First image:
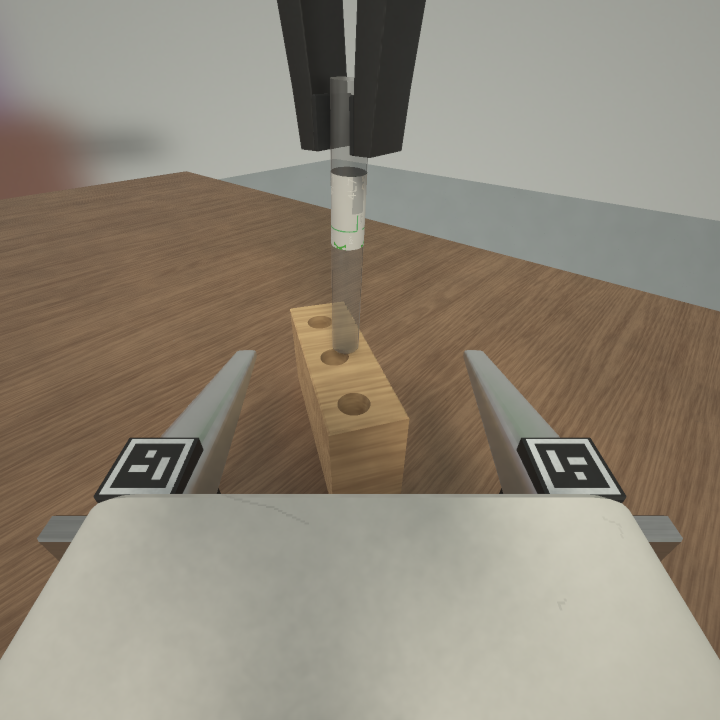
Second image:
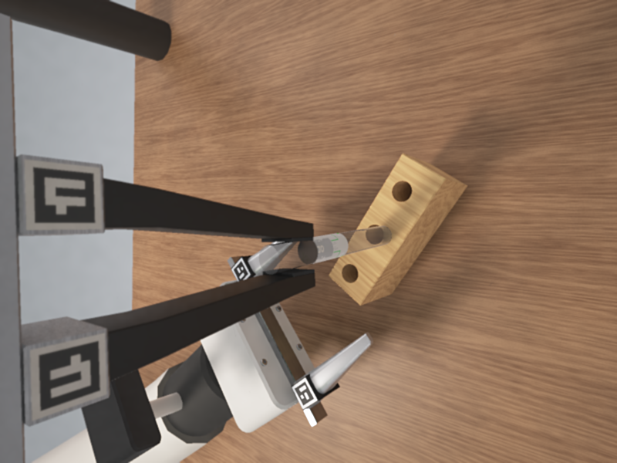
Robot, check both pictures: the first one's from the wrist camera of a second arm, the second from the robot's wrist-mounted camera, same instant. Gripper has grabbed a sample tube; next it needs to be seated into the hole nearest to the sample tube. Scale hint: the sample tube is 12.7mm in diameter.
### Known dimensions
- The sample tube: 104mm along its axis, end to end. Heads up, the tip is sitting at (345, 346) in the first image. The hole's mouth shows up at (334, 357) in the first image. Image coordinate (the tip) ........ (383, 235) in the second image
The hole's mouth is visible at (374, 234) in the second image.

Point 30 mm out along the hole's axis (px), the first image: (332, 300)
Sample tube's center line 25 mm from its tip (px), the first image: (346, 302)
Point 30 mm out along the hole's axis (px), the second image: (351, 235)
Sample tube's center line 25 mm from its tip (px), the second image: (363, 239)
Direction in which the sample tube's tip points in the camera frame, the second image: [0.63, -0.09, 0.77]
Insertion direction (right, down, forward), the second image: [0.61, -0.02, 0.79]
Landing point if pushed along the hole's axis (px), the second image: (385, 235)
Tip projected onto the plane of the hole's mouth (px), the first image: (345, 350)

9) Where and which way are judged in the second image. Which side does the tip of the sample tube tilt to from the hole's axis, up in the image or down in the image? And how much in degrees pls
4° up

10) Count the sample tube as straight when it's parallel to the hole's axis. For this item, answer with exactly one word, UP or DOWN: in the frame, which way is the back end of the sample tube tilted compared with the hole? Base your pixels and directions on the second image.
DOWN

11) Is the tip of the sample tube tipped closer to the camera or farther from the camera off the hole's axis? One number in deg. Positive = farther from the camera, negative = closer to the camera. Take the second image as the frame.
-2

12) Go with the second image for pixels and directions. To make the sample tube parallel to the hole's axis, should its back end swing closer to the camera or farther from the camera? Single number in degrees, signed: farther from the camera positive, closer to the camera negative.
-2

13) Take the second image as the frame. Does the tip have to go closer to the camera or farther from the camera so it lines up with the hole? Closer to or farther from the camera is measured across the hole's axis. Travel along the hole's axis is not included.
Farther

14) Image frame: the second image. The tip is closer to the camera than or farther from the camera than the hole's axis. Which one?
Closer

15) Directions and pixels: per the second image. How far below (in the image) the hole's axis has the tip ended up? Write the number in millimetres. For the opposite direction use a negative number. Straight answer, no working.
0.8
